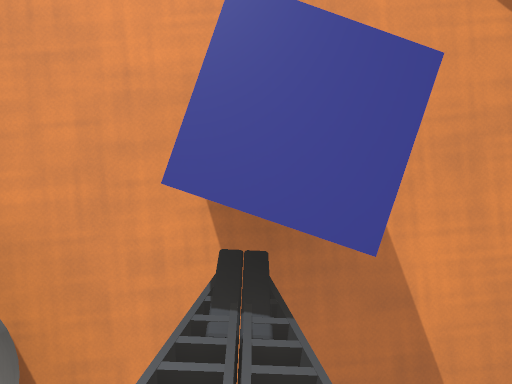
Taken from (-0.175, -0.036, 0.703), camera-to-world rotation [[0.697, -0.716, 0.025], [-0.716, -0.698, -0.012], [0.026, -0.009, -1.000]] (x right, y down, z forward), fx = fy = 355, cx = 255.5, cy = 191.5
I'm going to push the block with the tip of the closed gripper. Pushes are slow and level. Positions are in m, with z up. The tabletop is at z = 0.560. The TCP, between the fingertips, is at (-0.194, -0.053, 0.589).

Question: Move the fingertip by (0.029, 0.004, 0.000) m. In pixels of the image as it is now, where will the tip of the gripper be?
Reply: (297, 201)

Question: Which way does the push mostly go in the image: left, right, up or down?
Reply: up

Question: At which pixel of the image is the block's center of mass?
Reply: (285, 142)

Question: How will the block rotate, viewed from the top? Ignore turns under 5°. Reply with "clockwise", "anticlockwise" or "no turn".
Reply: anticlockwise

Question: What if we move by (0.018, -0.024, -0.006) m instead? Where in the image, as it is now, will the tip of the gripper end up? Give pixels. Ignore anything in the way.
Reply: (331, 282)

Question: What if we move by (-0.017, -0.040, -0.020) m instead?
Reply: (287, 369)
